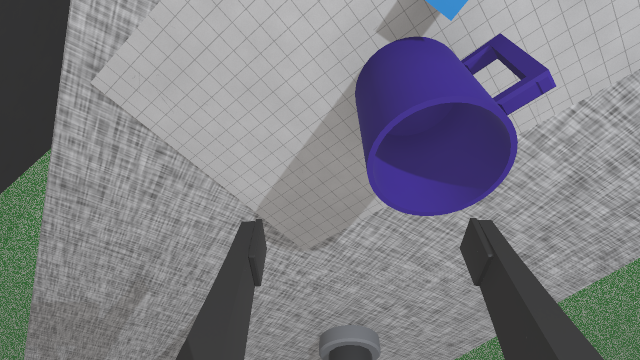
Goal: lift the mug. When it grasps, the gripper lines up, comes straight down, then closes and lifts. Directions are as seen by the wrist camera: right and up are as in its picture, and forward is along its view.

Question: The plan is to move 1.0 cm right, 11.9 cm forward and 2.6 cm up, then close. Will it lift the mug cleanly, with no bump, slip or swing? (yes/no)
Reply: no

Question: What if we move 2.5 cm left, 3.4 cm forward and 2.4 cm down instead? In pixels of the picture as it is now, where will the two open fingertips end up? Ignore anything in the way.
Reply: (225, 272) and (384, 271)

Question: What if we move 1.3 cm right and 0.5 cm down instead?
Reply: (299, 247) and (499, 246)

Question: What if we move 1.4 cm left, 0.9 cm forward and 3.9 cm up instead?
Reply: (234, 135) and (420, 134)

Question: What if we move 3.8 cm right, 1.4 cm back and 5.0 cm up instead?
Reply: (368, 97) and (591, 95)
